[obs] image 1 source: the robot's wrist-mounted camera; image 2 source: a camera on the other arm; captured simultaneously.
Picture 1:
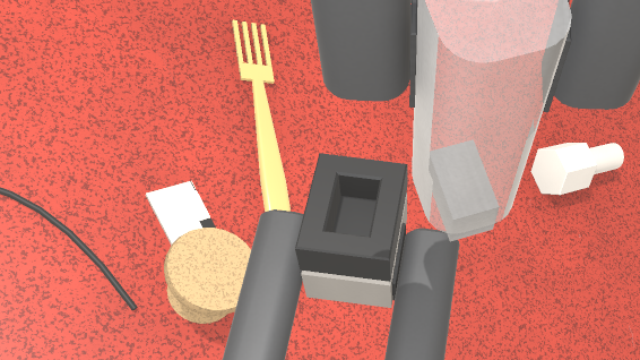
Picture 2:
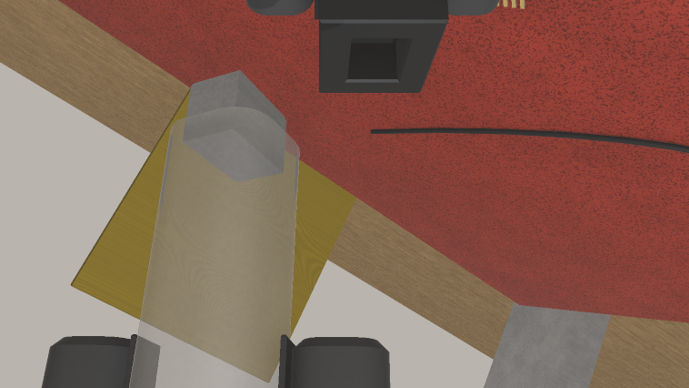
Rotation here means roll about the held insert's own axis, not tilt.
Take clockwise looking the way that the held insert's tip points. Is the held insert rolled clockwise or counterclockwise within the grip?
counterclockwise
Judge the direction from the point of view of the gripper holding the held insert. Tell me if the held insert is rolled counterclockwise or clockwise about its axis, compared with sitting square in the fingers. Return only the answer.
counterclockwise
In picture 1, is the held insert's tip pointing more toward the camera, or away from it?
away
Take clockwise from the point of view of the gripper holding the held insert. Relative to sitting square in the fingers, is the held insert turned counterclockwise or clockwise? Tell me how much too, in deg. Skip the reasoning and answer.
counterclockwise, 19°
